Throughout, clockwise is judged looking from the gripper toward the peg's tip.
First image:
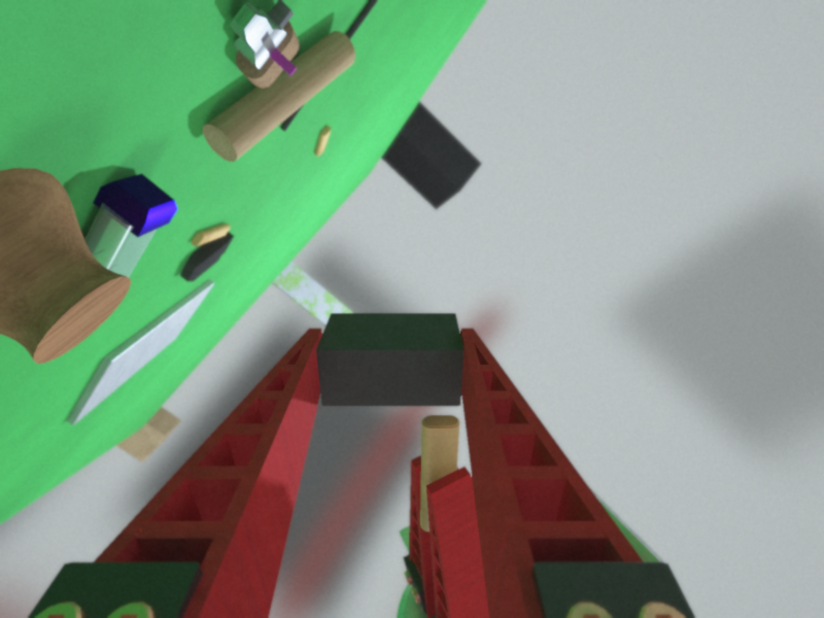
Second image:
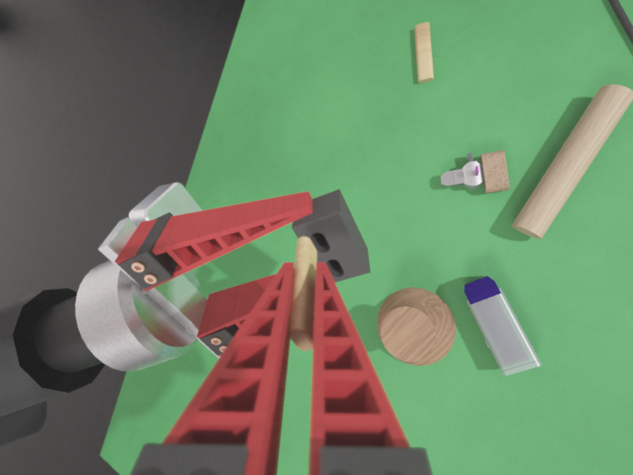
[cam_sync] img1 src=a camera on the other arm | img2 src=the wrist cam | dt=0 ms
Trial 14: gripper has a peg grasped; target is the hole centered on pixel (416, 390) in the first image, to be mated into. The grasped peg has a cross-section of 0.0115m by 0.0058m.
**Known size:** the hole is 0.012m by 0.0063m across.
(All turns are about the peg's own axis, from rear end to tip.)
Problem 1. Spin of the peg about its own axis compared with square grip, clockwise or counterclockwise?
Counterclockwise

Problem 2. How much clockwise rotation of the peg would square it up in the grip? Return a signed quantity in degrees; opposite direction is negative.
23
